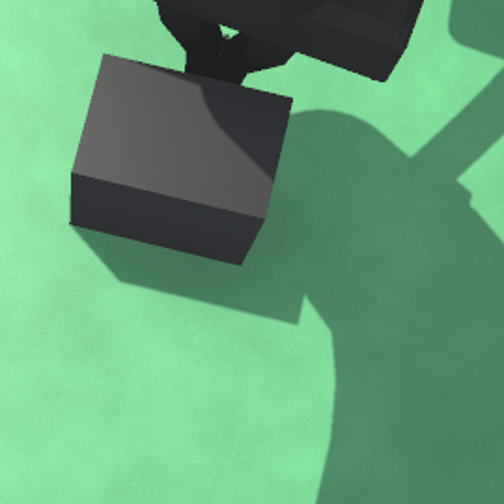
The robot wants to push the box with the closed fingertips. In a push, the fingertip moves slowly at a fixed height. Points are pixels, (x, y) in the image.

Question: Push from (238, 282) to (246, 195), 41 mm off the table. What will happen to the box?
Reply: It slides, and turns counterclockwise by about 15° (seen from above).
